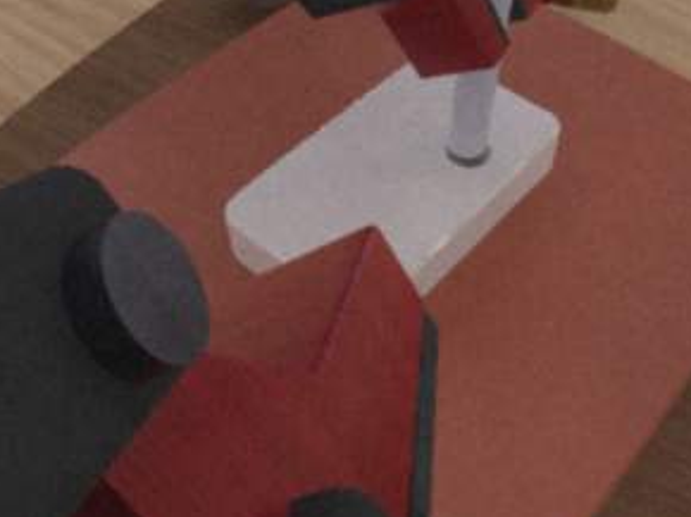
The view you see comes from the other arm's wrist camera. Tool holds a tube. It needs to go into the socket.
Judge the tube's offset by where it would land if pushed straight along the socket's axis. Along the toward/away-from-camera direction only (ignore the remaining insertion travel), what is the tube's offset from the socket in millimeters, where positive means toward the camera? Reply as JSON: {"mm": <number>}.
{"mm": 3.0}
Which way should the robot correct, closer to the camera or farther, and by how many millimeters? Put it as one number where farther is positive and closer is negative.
+3.0 mm
